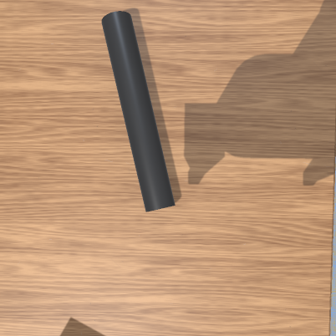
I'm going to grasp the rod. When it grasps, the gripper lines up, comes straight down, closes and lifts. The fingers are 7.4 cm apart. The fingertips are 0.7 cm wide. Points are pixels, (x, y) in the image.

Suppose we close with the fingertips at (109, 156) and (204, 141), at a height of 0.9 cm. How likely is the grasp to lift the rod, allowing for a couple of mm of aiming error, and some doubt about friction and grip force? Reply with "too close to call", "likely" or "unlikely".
likely
